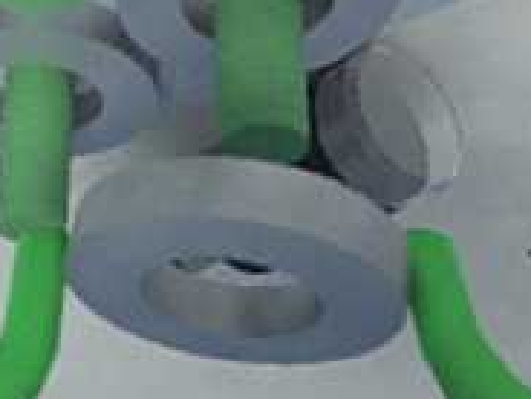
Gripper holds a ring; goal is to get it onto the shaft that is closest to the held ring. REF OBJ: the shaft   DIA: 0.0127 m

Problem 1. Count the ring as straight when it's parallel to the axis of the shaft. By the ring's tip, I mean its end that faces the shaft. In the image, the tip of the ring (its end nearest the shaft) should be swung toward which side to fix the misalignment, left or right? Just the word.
left
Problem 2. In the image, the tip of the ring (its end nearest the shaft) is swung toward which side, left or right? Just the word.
right
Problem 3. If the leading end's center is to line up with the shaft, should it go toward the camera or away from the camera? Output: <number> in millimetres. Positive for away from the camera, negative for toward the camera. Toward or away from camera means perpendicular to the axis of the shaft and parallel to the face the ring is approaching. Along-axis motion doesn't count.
5.0
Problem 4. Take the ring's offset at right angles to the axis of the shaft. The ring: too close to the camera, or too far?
Too close
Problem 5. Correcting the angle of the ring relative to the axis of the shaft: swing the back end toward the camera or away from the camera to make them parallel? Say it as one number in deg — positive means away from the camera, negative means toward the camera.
5
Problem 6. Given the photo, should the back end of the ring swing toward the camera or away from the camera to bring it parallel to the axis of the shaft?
Away
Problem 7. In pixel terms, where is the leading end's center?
[238, 247]
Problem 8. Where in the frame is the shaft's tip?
[263, 147]
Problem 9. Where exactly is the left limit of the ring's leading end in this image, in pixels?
[78, 230]
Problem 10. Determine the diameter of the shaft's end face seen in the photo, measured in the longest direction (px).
92
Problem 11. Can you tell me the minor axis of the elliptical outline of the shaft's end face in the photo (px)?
44
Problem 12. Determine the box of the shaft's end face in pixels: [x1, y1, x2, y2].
[217, 124, 309, 169]
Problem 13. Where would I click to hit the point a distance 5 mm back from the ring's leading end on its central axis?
[233, 282]
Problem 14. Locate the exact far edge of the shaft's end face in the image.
[263, 168]
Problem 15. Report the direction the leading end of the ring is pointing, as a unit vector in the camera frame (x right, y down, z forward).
[0.18, -0.88, 0.43]
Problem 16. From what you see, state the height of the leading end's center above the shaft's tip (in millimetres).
17.1
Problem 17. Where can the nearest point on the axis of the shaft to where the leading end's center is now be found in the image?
[267, 261]
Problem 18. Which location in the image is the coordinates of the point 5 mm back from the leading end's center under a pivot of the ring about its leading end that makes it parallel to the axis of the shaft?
[239, 283]
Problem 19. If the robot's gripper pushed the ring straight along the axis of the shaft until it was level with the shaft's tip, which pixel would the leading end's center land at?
[235, 130]
